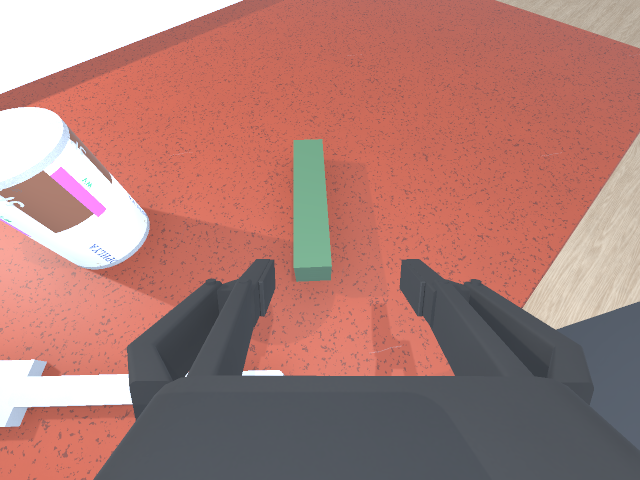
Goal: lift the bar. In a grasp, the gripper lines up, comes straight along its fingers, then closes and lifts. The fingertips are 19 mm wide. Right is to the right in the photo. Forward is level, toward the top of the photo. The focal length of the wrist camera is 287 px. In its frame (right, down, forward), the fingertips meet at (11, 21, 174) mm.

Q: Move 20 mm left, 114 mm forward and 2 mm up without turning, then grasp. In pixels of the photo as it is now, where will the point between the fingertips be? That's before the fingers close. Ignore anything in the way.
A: (308, 141)

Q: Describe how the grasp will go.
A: The fingers miss it, and close on air.
